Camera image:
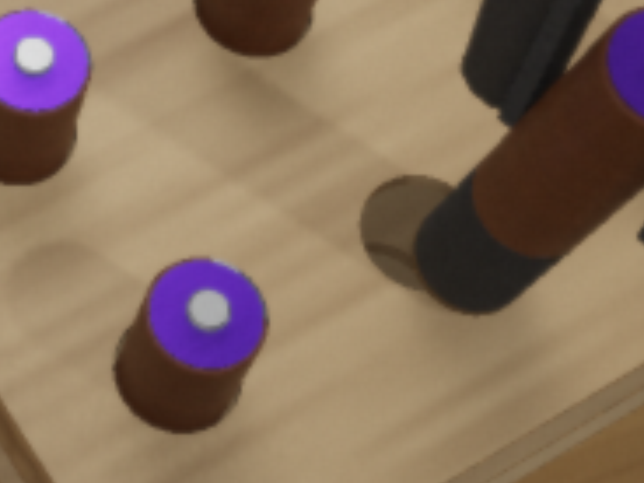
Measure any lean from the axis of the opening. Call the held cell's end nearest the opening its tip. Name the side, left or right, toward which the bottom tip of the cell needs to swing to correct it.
right

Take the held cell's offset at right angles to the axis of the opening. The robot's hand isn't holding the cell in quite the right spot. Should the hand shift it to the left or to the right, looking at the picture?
It should shift it to the left.

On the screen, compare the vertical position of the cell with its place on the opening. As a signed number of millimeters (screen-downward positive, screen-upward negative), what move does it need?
-3.4 mm

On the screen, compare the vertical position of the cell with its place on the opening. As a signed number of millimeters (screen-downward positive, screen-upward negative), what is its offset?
+3.4 mm

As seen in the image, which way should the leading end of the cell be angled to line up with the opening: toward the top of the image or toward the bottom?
bottom

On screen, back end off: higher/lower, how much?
Lower, 3°

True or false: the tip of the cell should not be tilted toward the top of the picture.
True
